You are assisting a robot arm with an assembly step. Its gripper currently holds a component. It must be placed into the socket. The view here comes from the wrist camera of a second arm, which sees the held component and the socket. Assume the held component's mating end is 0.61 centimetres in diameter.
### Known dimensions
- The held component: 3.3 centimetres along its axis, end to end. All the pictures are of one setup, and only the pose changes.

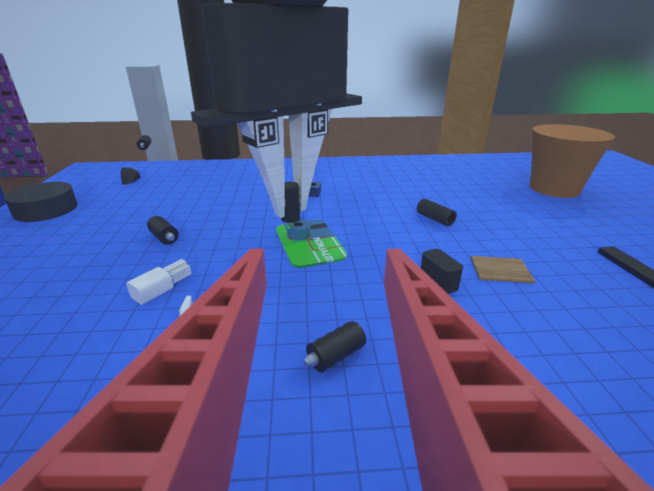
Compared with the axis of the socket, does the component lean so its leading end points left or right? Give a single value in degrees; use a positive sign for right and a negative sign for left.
0

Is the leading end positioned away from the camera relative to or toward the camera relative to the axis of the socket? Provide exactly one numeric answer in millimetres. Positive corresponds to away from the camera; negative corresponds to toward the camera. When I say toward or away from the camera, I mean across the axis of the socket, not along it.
-3.1

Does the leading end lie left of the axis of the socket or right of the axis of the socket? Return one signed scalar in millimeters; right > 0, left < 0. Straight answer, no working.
-5.7

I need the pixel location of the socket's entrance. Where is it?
x=298, y=224

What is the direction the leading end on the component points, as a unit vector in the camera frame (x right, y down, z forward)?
[0.00, 0.87, 0.49]

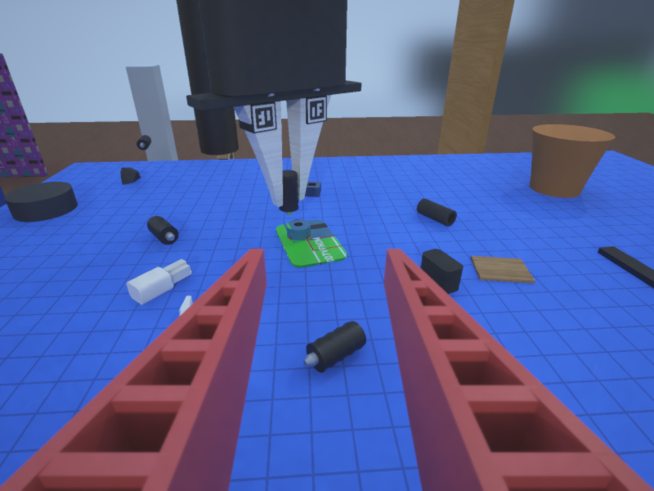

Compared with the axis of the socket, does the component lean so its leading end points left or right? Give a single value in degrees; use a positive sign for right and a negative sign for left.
-1

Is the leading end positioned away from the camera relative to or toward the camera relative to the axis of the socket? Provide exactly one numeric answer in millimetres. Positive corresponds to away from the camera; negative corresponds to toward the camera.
-3.4

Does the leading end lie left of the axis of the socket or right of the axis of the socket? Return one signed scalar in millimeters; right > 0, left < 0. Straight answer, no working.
-6.7

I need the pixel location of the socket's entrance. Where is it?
x=298, y=224

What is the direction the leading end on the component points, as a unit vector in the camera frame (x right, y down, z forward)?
[-0.01, 0.87, 0.50]

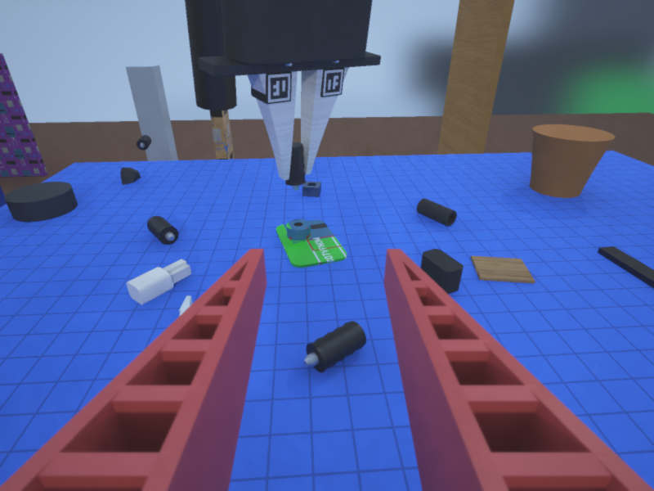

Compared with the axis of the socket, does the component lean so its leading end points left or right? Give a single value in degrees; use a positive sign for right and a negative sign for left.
2

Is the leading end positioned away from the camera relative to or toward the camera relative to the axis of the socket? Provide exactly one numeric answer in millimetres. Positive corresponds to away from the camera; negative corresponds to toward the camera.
-1.5

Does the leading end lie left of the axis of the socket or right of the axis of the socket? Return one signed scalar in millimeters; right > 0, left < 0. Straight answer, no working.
-0.7

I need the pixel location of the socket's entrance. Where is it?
x=298, y=224

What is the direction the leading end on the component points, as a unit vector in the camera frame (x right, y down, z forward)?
[0.03, 0.88, 0.47]

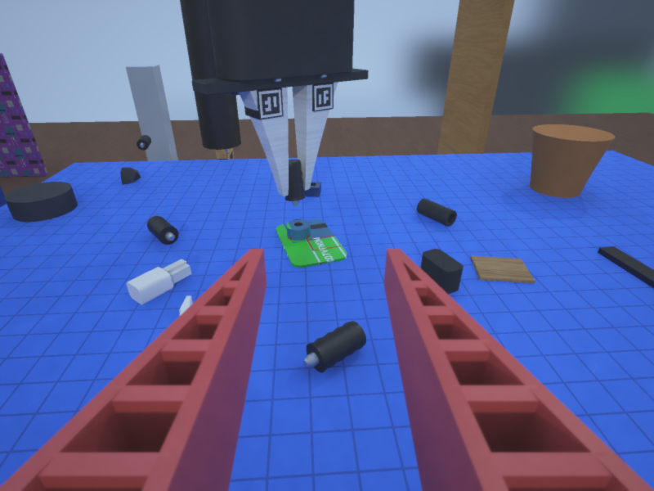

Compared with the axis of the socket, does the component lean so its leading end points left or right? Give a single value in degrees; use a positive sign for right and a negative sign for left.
4

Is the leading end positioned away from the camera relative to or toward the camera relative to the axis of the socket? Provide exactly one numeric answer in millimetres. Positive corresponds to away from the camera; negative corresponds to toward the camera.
-4.7

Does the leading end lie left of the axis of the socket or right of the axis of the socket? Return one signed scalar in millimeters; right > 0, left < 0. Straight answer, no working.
-1.2

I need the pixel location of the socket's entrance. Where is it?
x=298, y=224

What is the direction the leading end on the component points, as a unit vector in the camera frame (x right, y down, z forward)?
[0.09, 0.92, 0.39]

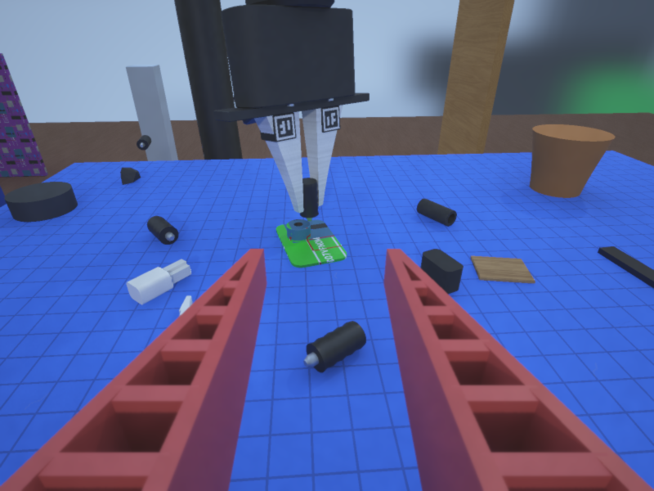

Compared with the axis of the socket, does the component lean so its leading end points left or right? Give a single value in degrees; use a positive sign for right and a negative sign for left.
1

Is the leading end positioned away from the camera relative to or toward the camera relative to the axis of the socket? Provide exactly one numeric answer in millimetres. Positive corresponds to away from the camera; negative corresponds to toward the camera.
6.2

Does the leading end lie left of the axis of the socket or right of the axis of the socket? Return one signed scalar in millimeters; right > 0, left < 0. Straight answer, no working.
8.9

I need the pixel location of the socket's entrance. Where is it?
x=298, y=224

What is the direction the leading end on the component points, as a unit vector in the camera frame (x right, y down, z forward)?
[0.02, 0.86, 0.50]

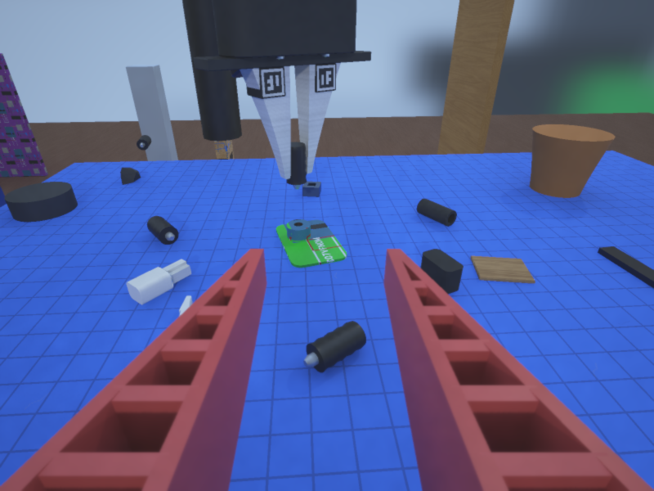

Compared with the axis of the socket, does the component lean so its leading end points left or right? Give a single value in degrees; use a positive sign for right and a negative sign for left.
0

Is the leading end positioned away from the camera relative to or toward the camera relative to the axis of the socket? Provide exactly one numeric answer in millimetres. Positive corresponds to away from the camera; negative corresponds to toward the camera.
0.0

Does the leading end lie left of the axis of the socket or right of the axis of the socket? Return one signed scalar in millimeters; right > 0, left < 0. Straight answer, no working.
0.0

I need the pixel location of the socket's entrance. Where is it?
x=298, y=224

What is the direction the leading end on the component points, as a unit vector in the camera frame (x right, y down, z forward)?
[0.00, 0.87, 0.49]

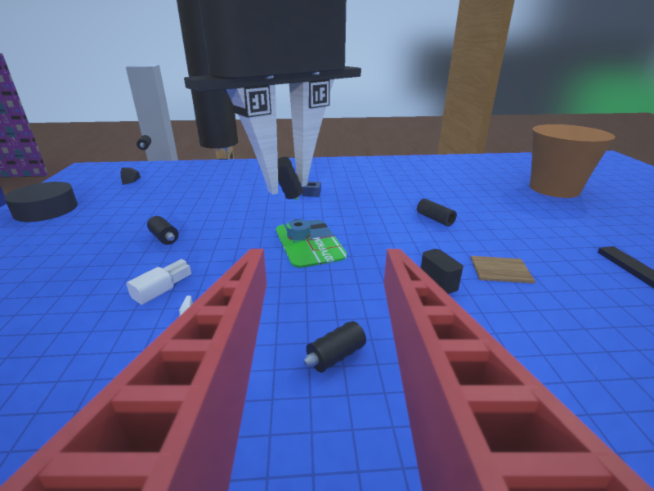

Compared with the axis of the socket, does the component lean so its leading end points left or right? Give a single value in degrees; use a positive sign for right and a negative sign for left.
19

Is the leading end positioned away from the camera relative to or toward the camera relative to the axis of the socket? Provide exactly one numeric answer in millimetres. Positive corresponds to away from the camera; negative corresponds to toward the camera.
2.9

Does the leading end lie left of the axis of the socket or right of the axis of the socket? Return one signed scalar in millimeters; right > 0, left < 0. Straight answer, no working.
-0.2

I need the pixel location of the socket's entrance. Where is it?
x=298, y=224

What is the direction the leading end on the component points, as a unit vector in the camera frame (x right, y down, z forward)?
[0.32, 0.71, 0.62]

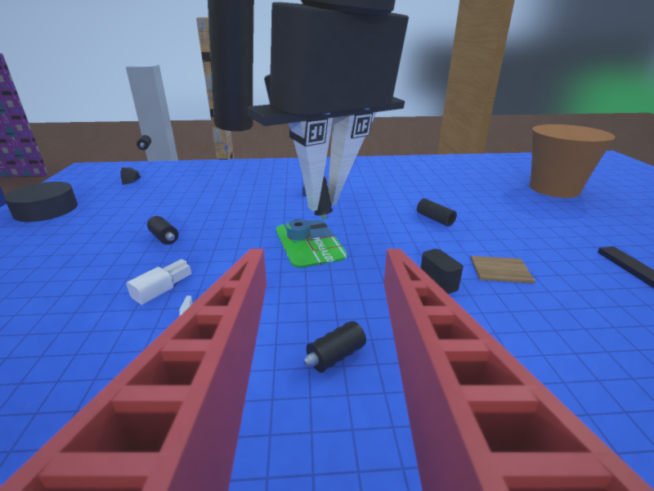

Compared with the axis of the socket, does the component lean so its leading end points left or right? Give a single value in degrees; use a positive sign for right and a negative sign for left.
11

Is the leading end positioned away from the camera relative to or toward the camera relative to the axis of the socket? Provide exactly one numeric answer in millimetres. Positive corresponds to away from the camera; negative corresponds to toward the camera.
6.1

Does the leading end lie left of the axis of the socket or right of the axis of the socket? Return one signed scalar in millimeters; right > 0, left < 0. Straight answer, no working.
21.2

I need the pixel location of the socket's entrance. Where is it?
x=298, y=224

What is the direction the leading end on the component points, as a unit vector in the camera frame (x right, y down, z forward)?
[0.20, 0.92, 0.33]
